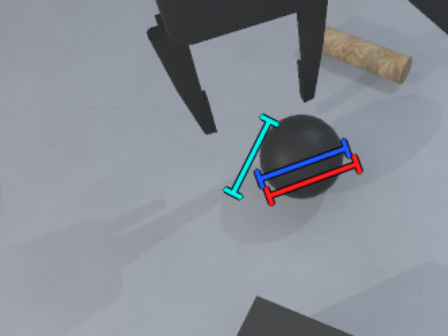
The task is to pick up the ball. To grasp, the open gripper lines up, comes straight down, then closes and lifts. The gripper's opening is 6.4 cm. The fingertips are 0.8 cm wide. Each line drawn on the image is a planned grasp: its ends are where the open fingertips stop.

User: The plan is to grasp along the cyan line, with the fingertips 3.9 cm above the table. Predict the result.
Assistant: A finger catches its edge, and pushes it aside.
